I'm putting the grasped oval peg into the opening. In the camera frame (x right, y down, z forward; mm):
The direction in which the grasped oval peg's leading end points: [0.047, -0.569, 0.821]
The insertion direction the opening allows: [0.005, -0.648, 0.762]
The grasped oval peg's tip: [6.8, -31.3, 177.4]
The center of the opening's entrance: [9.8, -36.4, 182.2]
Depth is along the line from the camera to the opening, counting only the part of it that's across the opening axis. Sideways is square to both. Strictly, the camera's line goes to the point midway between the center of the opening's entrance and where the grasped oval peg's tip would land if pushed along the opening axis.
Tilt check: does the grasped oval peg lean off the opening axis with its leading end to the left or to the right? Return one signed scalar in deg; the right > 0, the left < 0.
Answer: 1.9
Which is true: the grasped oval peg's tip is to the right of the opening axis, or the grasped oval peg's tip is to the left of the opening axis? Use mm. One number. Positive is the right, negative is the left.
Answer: -3.0
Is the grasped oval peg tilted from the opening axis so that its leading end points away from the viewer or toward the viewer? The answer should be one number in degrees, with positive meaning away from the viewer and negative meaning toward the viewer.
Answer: 5.8
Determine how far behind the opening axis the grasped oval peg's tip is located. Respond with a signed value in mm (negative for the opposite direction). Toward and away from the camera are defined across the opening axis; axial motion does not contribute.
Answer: 0.6
